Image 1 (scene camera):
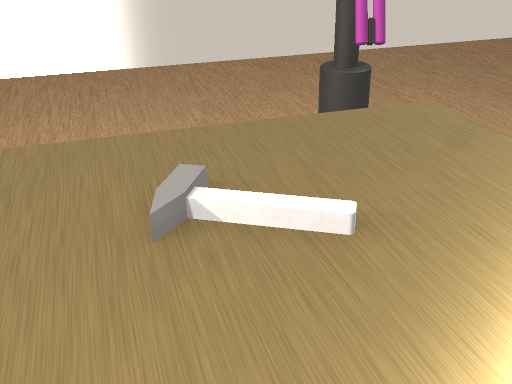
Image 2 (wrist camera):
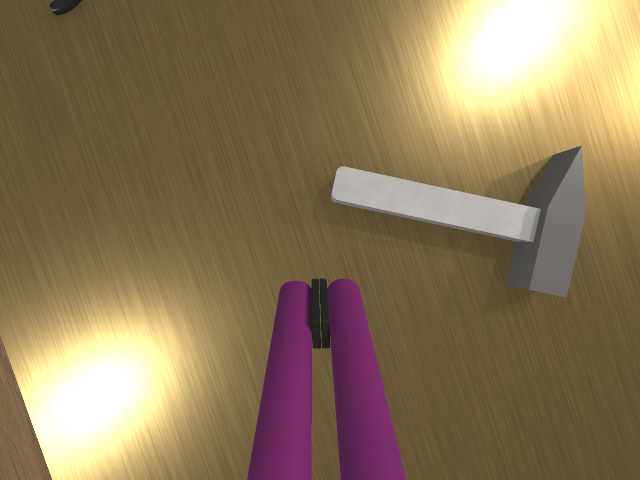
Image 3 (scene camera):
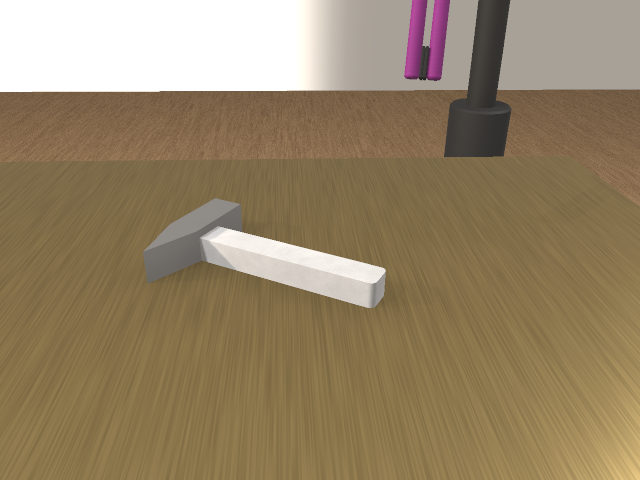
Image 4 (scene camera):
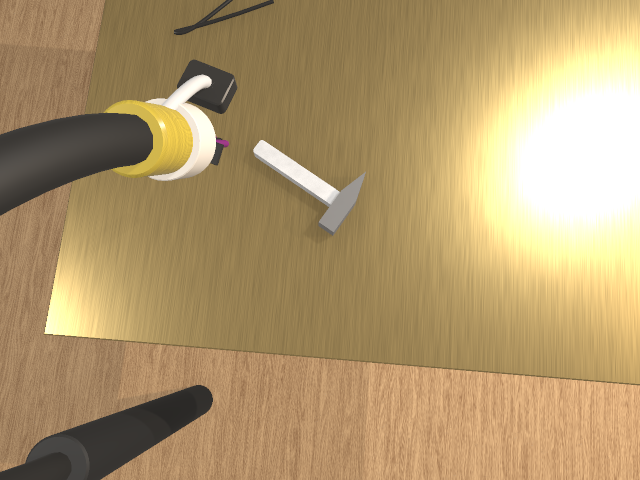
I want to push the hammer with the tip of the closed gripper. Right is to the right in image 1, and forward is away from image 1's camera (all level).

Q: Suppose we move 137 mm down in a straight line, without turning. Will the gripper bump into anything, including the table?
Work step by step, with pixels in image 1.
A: Path of the gripper's tip: [370, 44] to [359, 190]
Height above the table: 148 mm to 10 mm
Nothing is in the way.
Answer: No
